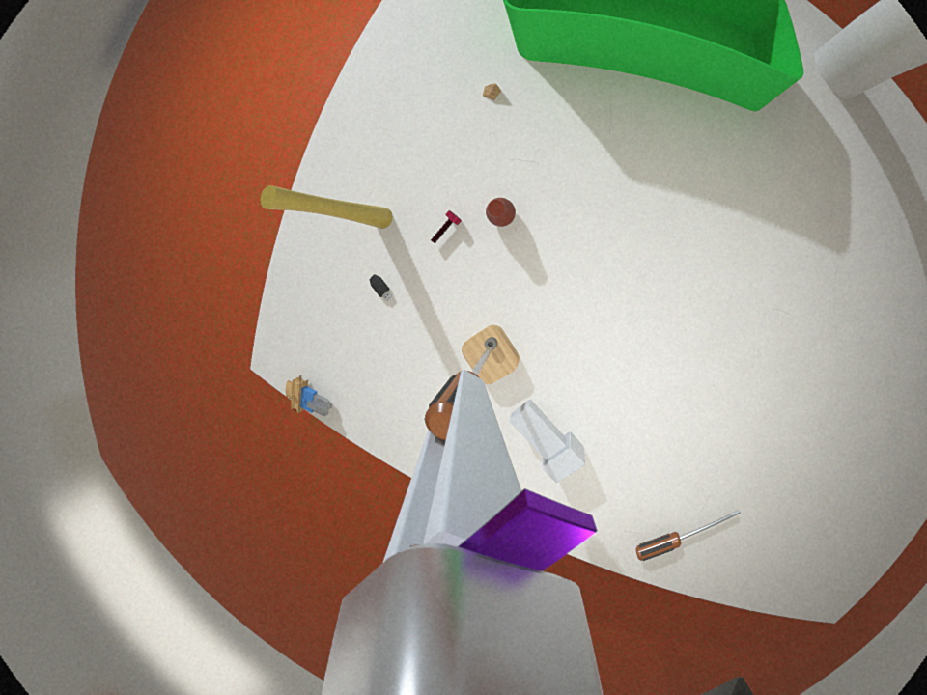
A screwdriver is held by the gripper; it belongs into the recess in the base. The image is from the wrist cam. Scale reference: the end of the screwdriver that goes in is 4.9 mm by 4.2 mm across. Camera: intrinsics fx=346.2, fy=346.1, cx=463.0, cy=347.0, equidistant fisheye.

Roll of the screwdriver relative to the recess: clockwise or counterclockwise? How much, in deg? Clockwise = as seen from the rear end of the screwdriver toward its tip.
Hard to tell from this view: somewhere between 24° clockwise and 17° counterclockwise. A closer look or another angle would help.
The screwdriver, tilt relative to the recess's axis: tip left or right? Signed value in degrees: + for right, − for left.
-2
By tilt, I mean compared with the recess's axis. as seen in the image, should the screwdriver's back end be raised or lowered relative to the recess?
it should be raised.
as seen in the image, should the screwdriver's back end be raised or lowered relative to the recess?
it should be raised.
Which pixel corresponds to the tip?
(489, 349)
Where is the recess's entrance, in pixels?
(490, 344)
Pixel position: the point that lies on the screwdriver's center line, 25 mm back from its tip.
(483, 359)
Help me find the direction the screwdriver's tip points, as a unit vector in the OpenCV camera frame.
[0.24, -0.27, 0.93]
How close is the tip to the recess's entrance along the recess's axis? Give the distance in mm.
Can't tell exactly at this size: probably 4 to 34 mm. A closer look would settle it.
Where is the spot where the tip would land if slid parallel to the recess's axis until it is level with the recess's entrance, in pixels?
(491, 346)
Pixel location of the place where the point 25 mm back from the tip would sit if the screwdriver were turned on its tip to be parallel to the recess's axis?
(482, 357)
